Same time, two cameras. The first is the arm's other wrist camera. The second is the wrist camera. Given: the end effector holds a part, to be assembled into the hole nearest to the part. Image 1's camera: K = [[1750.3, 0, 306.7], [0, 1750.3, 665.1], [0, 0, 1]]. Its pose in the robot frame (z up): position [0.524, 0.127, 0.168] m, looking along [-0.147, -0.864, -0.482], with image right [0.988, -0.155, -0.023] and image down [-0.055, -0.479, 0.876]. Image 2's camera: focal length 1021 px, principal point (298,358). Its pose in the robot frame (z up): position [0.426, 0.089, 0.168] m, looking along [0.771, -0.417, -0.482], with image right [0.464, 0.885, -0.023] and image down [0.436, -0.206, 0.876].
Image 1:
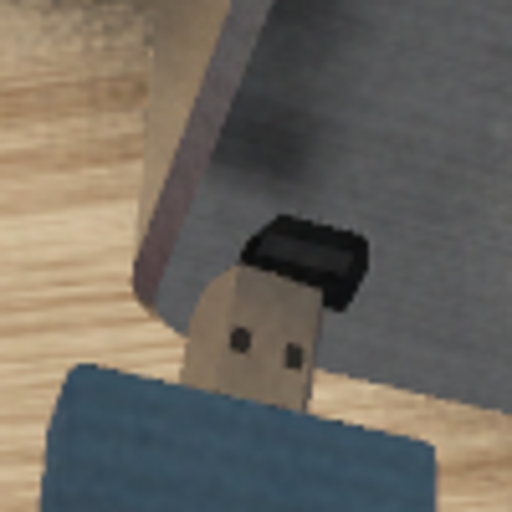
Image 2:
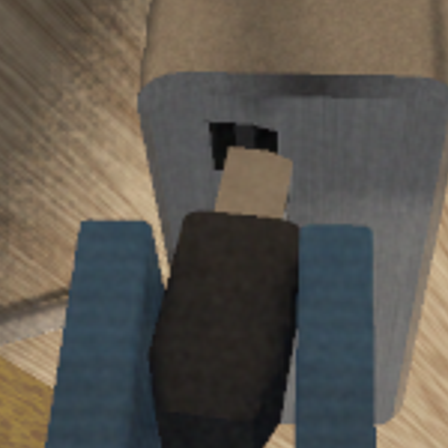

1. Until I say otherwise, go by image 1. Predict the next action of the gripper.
Tilt the part's tail end 7° right and 5° towards the camera, pivoting on its tip. Move the part 2.6 mm right and 3.4 mm away from the camera. Then slide it straight in.
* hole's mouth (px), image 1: (304,262)
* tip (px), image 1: (264,304)
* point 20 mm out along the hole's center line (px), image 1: (297,503)
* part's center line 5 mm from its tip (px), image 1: (252,368)
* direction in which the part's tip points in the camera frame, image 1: [0.14, -0.90, 0.41]
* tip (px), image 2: (262,173)
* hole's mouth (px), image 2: (244,147)
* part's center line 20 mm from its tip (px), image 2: (233,311)
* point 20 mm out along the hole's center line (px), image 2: (235,285)
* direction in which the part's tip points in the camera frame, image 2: [0.13, -0.82, 0.56]
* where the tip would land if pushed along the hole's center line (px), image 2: (264,128)
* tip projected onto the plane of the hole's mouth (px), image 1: (267,225)
